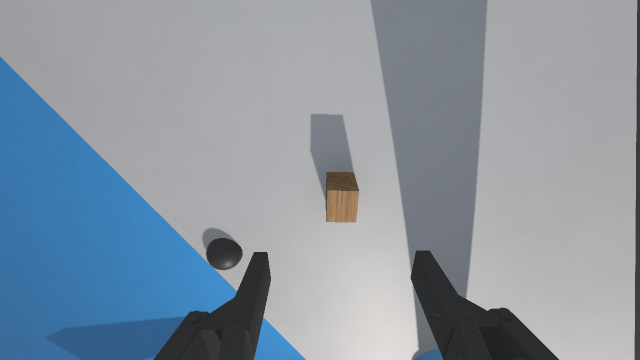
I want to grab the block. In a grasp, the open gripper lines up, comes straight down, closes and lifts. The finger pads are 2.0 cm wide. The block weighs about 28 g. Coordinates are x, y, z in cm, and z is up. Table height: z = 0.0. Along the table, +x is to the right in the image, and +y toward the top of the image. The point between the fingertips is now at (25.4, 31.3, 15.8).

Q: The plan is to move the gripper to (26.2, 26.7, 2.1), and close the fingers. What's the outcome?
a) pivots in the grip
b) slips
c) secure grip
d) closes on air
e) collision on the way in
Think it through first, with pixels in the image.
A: Open fingertips: (302, 201) and (371, 200)
Their height above the table: 2.1 cm
Way in: clear.
The fingers overlap it by 2.1 cm from their tips.
Width at the pads: 3.0 cm
Once gripped, the pads press on it head-on.
Weight: about 28 g
Center of mass: (340, 196), 0.6 cm horizontally from the middle of where it's gripped
The pads can hold that.
Answer: c
